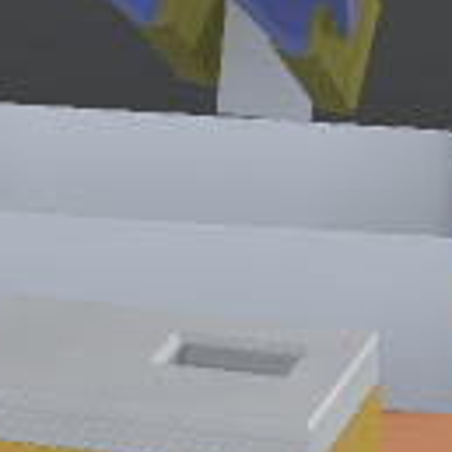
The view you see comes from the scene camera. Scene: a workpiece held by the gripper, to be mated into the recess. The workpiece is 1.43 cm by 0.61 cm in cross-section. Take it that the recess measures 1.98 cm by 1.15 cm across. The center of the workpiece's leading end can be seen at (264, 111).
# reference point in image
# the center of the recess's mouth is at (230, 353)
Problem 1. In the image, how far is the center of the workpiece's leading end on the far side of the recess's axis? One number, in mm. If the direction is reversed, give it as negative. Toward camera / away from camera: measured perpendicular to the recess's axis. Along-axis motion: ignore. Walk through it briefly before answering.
Leading end at (264, 111), recess at (230, 353)
Gap along the axis ≈ 42.6 mm
Pushed straight in, it lands at (264, 369)
Its miss has a component of 15.8 px nearer to the camera
Scale that way ≈ 2.36 px/mm
Offset = 15.8 / 2.36 = 6.7 mm
Final answer: -6.7

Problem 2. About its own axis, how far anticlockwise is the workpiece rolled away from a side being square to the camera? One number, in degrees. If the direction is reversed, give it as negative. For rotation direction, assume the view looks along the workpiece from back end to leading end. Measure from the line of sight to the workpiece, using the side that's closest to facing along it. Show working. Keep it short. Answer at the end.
Across its leading end, its midline runs from (217, 105) to (311, 117)
Square to the camera, that would run from (217, 106) to (311, 117)
So it's rolled about 2° clockwise
Final answer: -2

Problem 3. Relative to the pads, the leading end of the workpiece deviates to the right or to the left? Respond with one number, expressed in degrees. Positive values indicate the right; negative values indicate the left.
0

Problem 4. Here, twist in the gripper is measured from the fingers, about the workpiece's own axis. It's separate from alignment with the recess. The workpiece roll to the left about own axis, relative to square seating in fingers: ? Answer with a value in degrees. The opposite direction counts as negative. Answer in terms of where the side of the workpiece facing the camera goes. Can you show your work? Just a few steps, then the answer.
Across its leading end, its midline runs from (217, 105) to (311, 117)
Square in the fingers, that would run from (220, 102) to (309, 121)
So it's rolled about 13° to the right
Final answer: -13

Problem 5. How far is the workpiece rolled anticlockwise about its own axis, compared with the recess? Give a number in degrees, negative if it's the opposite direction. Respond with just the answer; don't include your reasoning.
13

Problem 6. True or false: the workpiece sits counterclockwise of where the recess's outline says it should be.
True.

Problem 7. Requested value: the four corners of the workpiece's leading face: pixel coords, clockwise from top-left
(219, 98), (312, 110), (310, 124), (216, 113)

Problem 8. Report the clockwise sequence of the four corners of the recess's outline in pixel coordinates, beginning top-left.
(183, 334), (300, 347), (279, 373), (160, 359)

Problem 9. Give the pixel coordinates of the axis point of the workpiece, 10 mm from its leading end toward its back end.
(270, 50)

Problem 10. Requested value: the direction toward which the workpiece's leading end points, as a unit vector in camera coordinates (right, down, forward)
[-0.14, 0.87, 0.46]

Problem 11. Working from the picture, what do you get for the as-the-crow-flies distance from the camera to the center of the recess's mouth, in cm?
51.1 cm

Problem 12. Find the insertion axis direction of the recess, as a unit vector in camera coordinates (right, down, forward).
[-0.04, 0.91, 0.41]

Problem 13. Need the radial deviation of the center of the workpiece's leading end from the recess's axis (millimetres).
8.6 mm
